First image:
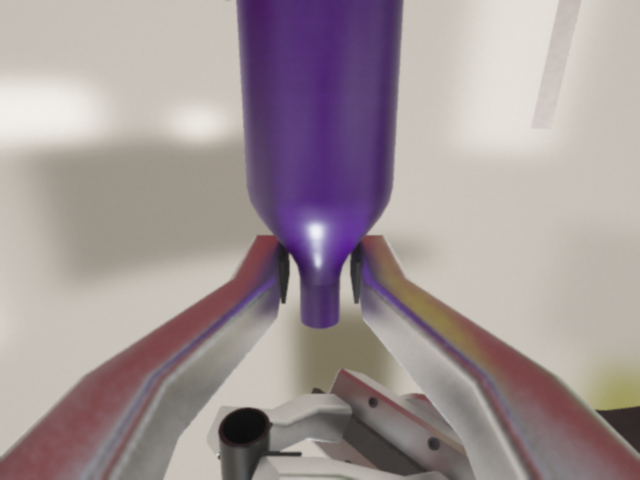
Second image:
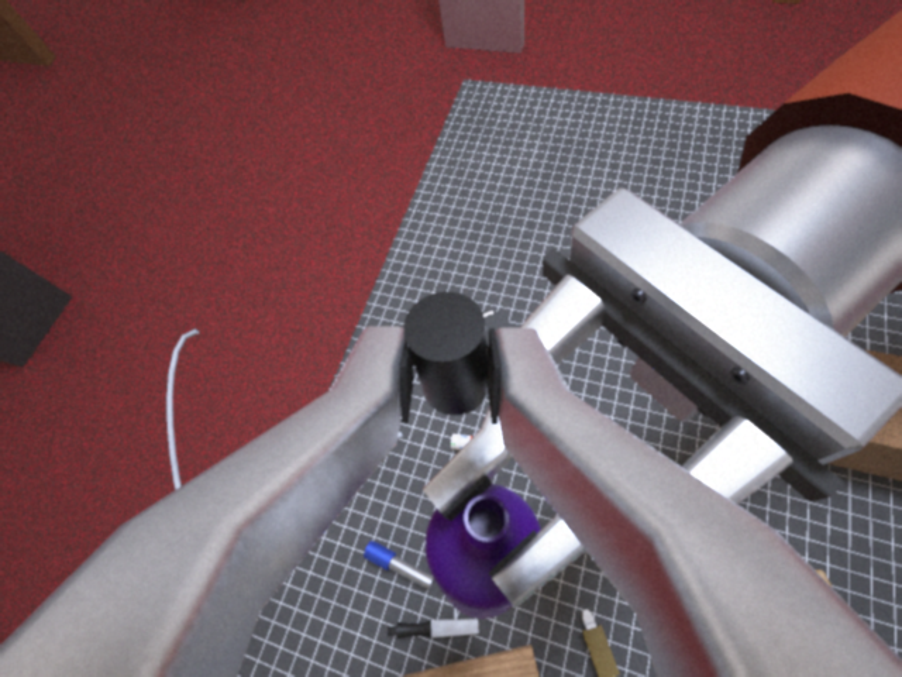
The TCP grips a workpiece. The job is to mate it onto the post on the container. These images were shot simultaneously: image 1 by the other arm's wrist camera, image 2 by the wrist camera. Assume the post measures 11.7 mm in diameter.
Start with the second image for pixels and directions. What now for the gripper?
Tilt the workpiece's rear end 3° right, pivoting on its leading end. Move the workpiece 7 mm right and 23 mm towards the camera. Then slide it straight on.
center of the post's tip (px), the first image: (320, 319)
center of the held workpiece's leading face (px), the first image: (244, 425)
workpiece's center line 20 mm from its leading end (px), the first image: (246, 476)
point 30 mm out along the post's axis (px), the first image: (319, 403)
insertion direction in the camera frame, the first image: [0.00, -0.96, -0.28]
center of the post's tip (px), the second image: (486, 517)
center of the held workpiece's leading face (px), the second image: (455, 384)
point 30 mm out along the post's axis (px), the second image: (489, 487)
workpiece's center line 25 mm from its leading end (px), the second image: (444, 326)
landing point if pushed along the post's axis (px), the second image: (459, 431)
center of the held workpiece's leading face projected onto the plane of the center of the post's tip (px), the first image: (238, 336)
